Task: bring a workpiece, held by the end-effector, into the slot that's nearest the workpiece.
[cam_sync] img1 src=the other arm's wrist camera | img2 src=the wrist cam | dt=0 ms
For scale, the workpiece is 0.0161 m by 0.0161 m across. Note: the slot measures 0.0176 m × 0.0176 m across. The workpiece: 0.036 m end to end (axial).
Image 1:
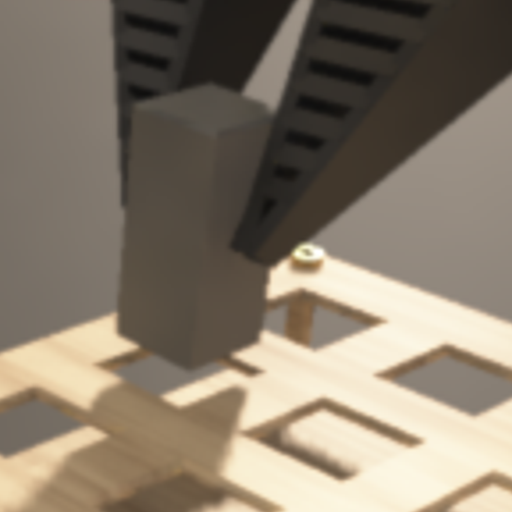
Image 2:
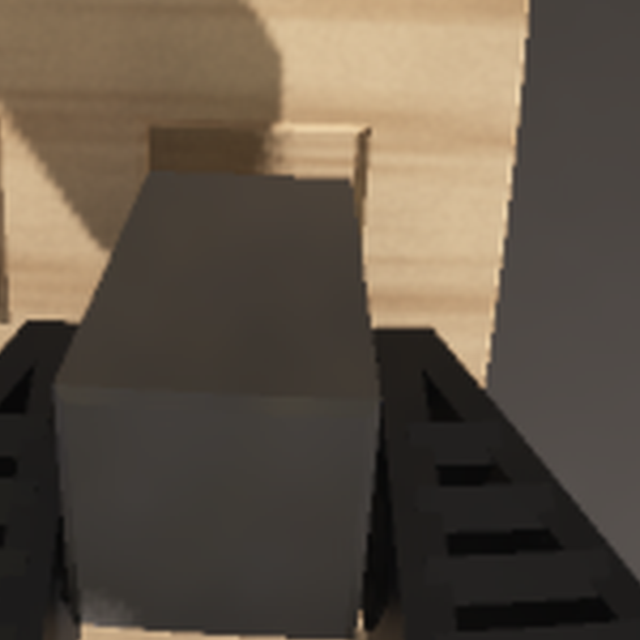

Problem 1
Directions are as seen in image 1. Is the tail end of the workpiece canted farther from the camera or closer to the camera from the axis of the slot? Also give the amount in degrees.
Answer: 1.8° closer

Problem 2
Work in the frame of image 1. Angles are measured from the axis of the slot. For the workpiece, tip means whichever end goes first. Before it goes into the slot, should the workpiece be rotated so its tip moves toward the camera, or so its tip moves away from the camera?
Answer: It should be rotated so its tip moves toward the camera.

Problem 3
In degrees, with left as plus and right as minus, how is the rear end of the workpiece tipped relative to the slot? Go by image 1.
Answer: -2.0°

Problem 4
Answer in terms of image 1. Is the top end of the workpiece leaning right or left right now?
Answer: Right

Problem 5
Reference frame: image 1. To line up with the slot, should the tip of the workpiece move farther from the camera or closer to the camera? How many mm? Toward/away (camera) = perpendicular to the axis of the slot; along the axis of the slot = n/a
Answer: 1 mm closer

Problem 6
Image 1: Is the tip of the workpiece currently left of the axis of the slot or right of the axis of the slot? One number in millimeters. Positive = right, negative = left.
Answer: 1

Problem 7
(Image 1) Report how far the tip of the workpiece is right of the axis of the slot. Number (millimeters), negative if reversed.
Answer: 1

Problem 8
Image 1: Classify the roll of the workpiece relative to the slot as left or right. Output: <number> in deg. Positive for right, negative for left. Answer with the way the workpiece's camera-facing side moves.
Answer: 0.7

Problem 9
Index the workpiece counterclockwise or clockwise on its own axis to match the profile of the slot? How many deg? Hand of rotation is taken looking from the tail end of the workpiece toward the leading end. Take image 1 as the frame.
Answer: 0.7° clockwise
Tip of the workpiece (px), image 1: (187, 341)
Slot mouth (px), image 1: (179, 367)
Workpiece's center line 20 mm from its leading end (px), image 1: (201, 216)
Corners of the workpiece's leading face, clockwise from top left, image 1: (120, 337), (185, 313), (254, 346), (189, 372)
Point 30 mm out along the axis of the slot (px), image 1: (193, 174)
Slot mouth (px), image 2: (249, 231)
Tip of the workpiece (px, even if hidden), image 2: (248, 264)
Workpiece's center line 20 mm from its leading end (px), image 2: (232, 384)
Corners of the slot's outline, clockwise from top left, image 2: (146, 129), (358, 136), (344, 327), (146, 320)
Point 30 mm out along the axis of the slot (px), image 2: (247, 415)
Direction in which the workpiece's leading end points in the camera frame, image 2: [0.07, -0.31, 0.95]
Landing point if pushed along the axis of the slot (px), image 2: (248, 246)
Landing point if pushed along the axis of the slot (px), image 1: (185, 365)

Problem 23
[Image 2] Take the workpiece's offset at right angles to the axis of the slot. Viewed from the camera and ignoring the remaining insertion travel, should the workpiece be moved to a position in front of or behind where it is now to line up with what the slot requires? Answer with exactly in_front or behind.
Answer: in_front

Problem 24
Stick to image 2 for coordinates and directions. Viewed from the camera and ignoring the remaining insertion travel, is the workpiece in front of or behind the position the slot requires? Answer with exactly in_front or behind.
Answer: behind
